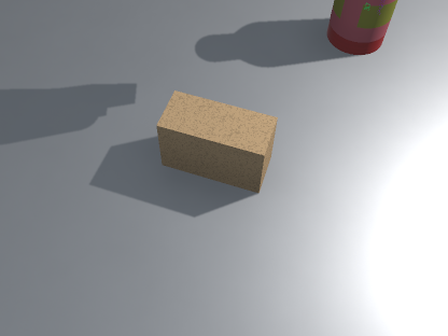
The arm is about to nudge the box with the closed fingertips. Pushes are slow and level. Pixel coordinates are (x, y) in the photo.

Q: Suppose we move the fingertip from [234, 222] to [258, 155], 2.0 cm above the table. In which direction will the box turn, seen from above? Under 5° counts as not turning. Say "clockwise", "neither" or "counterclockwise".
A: counterclockwise
